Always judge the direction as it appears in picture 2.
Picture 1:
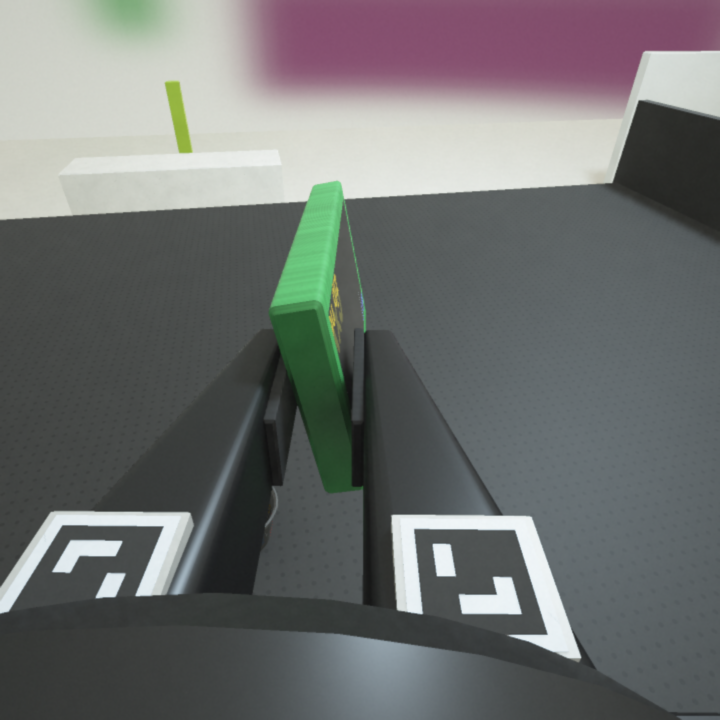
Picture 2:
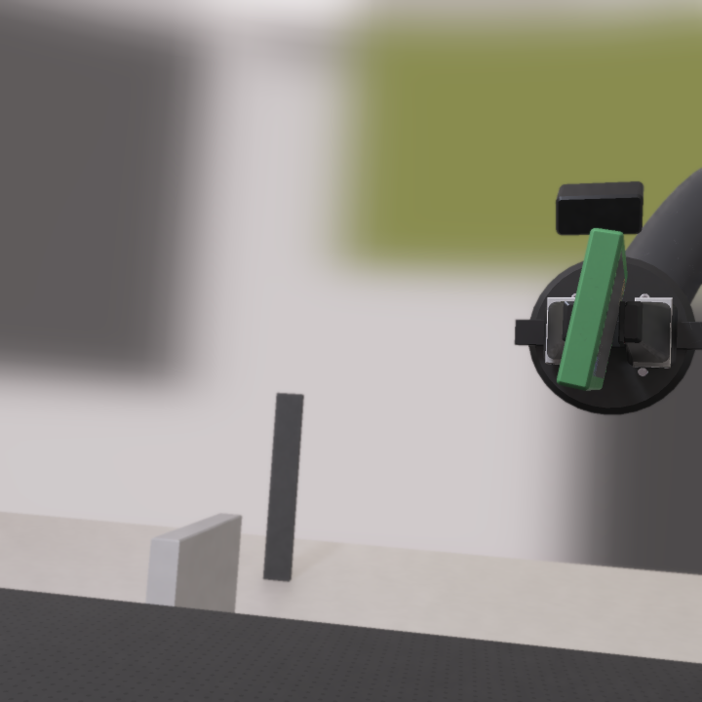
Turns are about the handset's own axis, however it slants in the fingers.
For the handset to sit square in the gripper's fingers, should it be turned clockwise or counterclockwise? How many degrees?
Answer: counterclockwise, 10°

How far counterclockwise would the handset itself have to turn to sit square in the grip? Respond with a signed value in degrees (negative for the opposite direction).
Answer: 10
